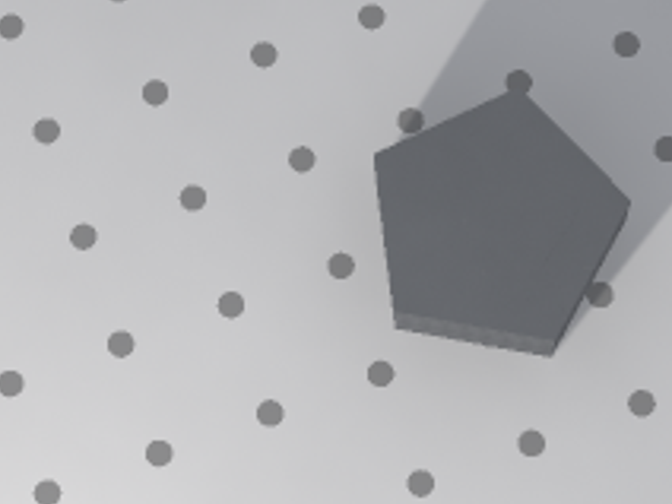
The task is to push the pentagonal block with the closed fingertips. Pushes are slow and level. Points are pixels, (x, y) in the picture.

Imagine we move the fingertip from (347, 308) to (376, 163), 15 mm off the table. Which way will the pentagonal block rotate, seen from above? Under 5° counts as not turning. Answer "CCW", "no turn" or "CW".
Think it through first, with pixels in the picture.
In the picture, it goes mostly up.
The center of mass is at (493, 228).
The push's line passes left of the center of mass.
Pushing up, left of the center of mass, turns it clockwise.
Answer: CW
